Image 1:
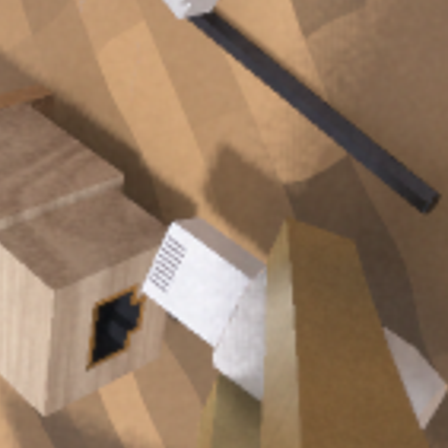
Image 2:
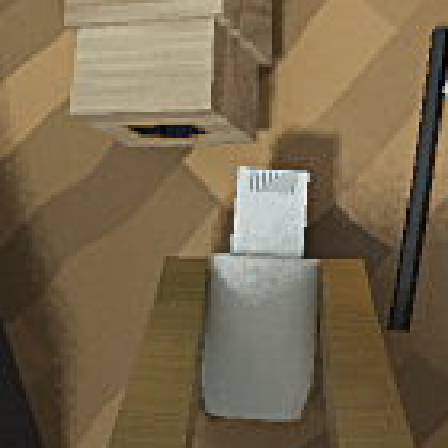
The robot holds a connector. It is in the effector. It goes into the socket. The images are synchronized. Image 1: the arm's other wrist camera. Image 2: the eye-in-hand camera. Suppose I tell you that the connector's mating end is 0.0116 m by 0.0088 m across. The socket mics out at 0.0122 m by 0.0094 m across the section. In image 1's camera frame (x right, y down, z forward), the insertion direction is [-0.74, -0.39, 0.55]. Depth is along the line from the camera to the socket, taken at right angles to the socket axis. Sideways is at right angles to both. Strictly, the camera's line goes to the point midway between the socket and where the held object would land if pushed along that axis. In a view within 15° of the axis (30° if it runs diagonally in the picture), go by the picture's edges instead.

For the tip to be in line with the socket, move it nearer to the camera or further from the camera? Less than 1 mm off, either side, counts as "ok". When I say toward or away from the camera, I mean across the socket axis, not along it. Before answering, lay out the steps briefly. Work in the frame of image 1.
Image 1: tip at (169, 252), socket at (111, 327)
Image 2: tip at (273, 171), socket at (166, 130)
Let g be the gap along the axis, d the offset away from image 1's camera, and s the offset downward in image 1
s ≈ -14.2 mm
In image 1 it looks -0.6 mm out along the axis: 0.85 g + 0.53 d + 0.03 s = -0.6
In image 2 it looks 18.4 mm across the axis (right is positive): -0.41 d - 0.91 s = 18.4
Solving: g = 8.1 mm, d = -13.4 mm
Answer: Further
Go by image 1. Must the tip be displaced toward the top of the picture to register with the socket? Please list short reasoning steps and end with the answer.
Tip at (169, 252), socket at (111, 327)
Gap along the axis ≈ 8.0 mm
Pushed straight in, it lands at (132, 224)
Its miss has a component of 93.5 px toward the top of the picture
Scale that way ≈ 6.57 px/mm
Offset = 93.5 / 6.57 = 14.2 mm
Answer: No
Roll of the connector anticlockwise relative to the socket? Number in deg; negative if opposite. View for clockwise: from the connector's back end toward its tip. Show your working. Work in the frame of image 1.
Across its tip, its midline runs from (154, 285) to (185, 218)
Matched to the socket, that would run from (161, 282) to (177, 221)
So it's rolled about 17° clockwise
Answer: -17
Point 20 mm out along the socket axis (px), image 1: (202, 401)
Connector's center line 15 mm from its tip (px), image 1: (249, 312)
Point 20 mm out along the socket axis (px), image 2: (161, 239)
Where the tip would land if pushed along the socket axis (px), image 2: (274, 127)
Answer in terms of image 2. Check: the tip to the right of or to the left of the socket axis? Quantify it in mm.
Right, 18.7 mm
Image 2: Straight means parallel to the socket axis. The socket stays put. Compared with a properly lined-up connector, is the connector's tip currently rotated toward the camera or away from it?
The tip is rotated 6° toward the camera.
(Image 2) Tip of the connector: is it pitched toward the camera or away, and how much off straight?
Toward, 6°
